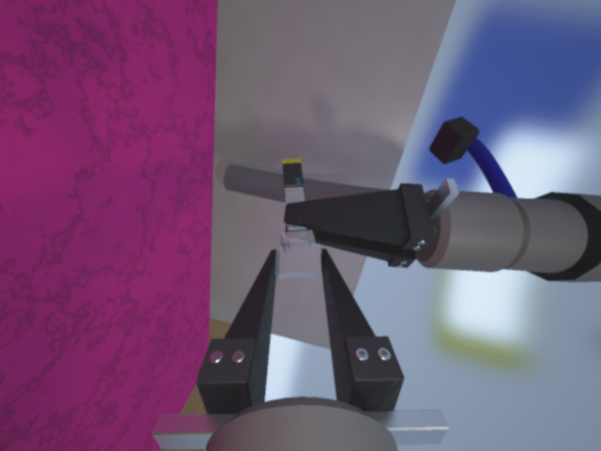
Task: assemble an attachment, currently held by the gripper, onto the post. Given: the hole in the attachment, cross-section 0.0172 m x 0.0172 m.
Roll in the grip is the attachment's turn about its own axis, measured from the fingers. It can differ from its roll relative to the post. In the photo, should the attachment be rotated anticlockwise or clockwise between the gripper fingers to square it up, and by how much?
It should be rotated 9° clockwise between the fingers.
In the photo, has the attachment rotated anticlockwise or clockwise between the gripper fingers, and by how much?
It has rotated 9° anticlockwise between the fingers.
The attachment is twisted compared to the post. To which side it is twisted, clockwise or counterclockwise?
Counterclockwise
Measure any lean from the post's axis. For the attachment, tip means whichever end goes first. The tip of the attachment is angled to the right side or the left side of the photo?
It is angled to the right side.
